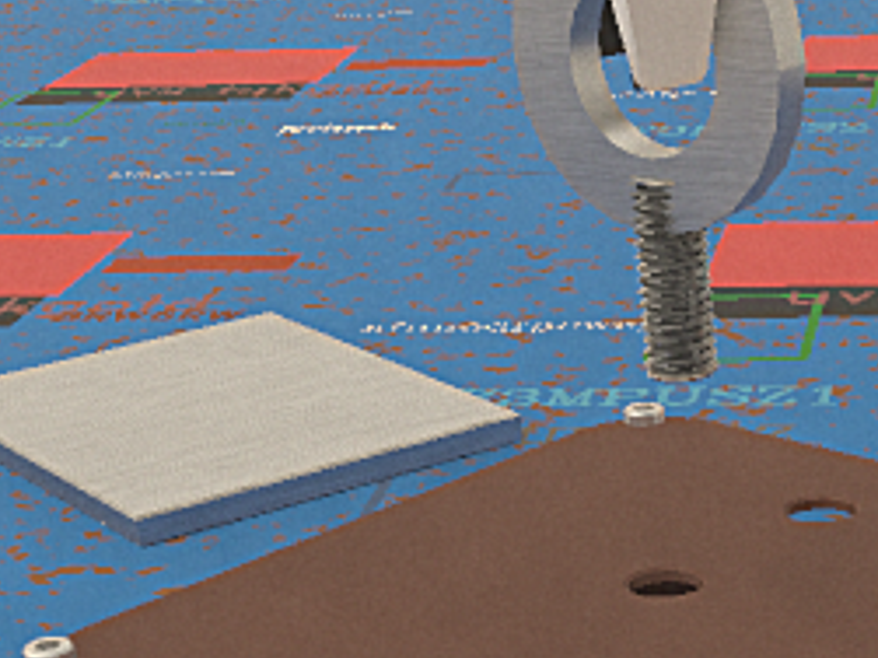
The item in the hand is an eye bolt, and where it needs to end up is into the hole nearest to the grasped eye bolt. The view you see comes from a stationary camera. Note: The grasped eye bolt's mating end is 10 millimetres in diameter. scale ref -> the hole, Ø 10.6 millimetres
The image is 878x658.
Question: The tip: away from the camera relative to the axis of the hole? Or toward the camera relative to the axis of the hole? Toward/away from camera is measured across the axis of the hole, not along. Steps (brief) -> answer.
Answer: Tip at [682, 372], hole at [665, 581]
Gap along the axis ≈ 28.9 mm
Pushed straight in, it lands at [693, 573]
Its miss has a component of 6.5 px away from the camera
Scale that way ≈ 2.65 px/mm
Offset = 6.5 / 2.65 = 2.5 mm
Answer: Away
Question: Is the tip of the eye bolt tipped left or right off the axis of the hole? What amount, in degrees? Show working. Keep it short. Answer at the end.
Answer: Tip at [682, 372]
30 mm back along its center line: [663, 145]
If it were straight, that would be at [670, 145]
The difference has a component of 6.7 px left
At about 7.71 px/mm, that's 6.7 / 7.71 = 0.9 mm
Its tail end leans asin(0.9 / 30) = 2° that way, so its tip points right
Answer: 2 degrees right
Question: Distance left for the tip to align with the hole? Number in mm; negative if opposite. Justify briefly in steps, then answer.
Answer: Tip at [682, 372], hole at [665, 581]
Gap along the axis ≈ 28.9 mm
Pushed straight in, it lands at [693, 573]
Its miss has a component of 29.2 px right
Scale that way ≈ 7.09 px/mm
Offset = 29.2 / 7.09 = 4.1 mm
Answer: 4.1
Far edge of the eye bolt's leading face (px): [681, 362]
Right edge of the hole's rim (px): [702, 579]
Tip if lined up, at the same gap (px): [652, 379]
